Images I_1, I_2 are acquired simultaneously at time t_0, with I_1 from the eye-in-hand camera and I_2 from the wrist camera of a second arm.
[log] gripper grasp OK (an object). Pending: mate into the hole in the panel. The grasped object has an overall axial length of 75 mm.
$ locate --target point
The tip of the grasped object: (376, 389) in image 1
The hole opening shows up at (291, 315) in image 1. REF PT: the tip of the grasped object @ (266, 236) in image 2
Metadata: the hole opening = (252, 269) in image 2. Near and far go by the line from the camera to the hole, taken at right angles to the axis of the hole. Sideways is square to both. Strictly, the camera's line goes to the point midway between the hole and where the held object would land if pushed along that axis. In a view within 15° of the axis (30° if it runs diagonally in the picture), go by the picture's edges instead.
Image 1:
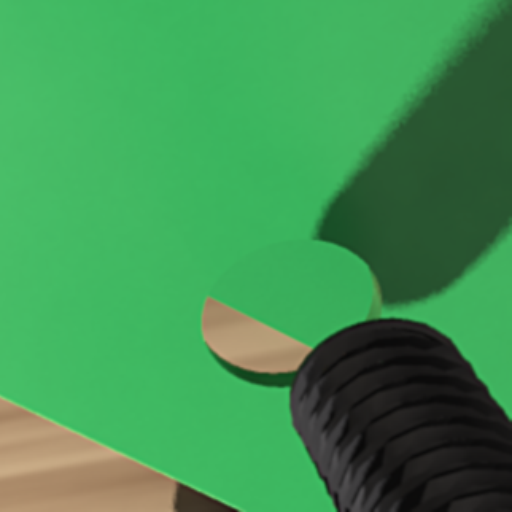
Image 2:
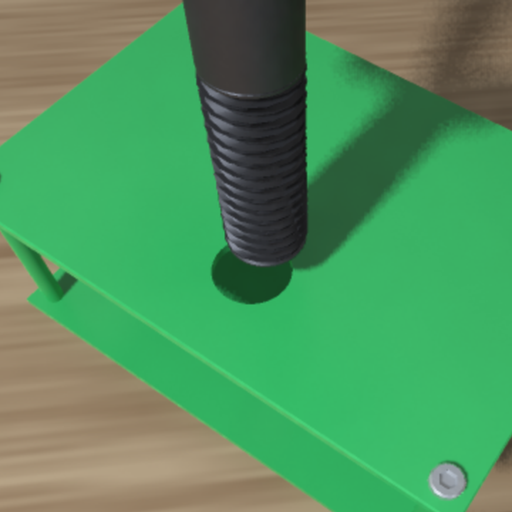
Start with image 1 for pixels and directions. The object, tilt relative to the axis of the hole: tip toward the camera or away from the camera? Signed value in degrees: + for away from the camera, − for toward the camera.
+1
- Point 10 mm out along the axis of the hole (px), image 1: (329, 384)
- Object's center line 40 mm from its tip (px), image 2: (248, 39)
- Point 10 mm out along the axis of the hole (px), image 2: (247, 238)
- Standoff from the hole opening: 11.0 mm
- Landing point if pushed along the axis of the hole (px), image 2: (269, 270)
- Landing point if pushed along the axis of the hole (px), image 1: (331, 312)
